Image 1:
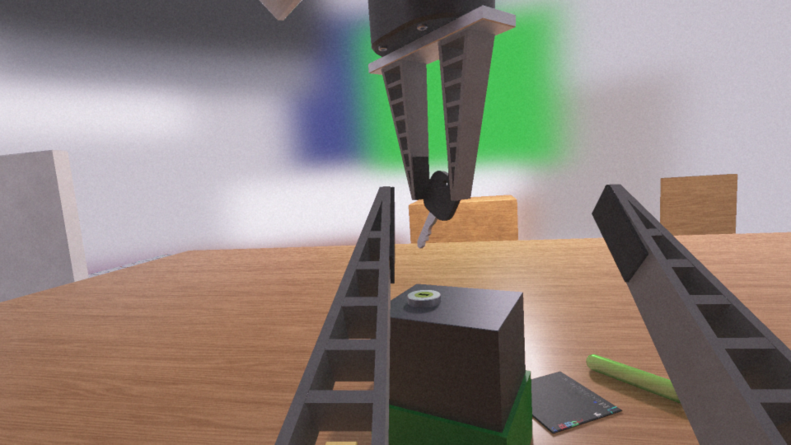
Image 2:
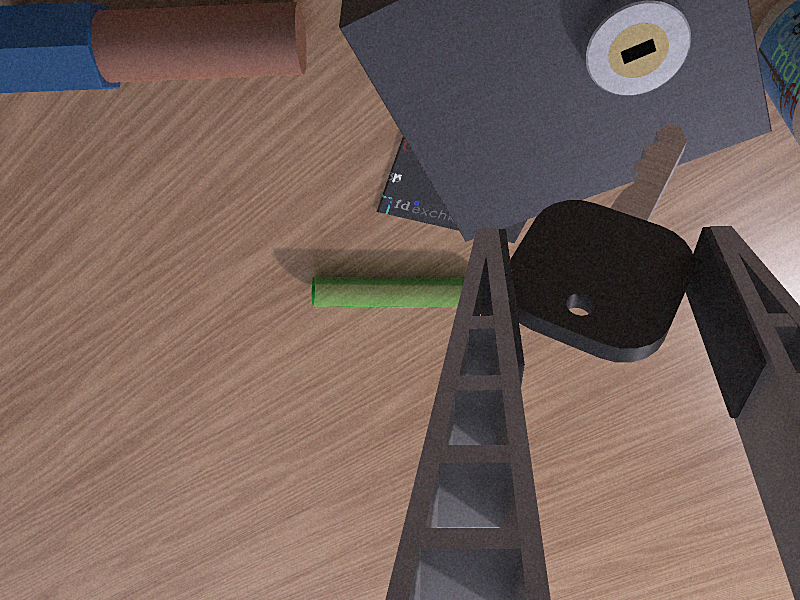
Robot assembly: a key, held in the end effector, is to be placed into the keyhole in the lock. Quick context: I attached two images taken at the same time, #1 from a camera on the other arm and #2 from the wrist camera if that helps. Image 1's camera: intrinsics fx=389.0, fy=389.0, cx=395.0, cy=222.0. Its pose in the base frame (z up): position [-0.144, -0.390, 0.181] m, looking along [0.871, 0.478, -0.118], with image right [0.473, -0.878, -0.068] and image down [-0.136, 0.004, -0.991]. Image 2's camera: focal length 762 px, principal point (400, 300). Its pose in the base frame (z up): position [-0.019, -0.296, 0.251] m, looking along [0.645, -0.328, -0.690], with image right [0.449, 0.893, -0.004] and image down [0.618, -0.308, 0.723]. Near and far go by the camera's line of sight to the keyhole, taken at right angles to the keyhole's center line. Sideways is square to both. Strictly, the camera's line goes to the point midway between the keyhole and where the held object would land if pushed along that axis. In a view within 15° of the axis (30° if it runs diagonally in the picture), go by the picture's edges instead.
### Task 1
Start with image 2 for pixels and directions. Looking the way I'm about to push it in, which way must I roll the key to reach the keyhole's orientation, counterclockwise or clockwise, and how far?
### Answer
Counterclockwise, 26°.

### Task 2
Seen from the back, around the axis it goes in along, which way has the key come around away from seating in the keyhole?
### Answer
Clockwise

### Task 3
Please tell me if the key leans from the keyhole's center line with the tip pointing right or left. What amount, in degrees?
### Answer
Right, 29°

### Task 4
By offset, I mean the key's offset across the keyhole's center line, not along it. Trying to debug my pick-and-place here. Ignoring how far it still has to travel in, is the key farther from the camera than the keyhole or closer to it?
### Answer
Closer

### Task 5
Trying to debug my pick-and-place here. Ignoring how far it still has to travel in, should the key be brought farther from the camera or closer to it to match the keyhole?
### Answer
Farther
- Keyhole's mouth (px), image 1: (423, 294)
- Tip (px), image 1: (419, 247)
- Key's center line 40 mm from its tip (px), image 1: (444, 191)
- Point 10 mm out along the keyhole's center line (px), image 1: (422, 279)
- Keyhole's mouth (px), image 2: (638, 51)
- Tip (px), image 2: (673, 130)
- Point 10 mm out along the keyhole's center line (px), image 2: (649, 76)
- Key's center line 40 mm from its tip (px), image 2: (590, 289)
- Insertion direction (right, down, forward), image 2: [0.00, -0.72, 0.69]
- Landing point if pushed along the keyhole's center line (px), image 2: (636, 45)
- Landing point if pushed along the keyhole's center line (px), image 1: (422, 295)
